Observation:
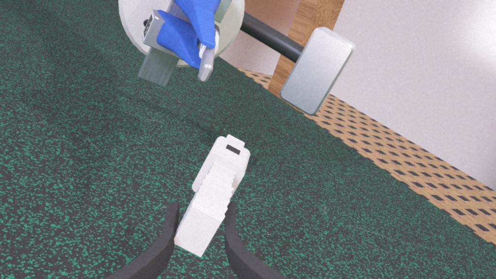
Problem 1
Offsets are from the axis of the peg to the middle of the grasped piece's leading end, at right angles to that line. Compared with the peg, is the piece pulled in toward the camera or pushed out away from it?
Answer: Pushed out

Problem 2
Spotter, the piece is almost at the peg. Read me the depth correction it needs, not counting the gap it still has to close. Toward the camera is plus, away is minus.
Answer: +32.7 mm

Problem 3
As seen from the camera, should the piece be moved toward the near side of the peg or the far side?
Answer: near

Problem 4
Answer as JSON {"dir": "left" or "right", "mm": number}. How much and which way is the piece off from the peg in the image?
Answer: {"dir": "right", "mm": 12.2}

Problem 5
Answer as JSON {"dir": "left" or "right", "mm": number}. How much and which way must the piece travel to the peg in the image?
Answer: {"dir": "left", "mm": 12.2}

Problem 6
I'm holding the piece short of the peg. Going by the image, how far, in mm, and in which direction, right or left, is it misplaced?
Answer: 12.2 mm, right

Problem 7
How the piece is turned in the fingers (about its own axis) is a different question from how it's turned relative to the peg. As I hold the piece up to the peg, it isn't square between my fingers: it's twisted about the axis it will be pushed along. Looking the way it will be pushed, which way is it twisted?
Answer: Clockwise

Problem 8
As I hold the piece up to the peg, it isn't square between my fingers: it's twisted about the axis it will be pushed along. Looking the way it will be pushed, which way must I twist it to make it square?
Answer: Counterclockwise

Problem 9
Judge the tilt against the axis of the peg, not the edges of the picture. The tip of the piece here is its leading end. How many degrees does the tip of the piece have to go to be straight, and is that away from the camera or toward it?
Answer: 5°, toward the camera

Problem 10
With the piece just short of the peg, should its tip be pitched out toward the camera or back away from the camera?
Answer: Out toward the camera

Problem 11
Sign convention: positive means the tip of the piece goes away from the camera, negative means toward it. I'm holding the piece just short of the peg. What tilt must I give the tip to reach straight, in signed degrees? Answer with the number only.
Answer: -5

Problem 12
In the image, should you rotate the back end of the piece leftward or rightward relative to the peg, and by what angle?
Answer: Rightward, 9°
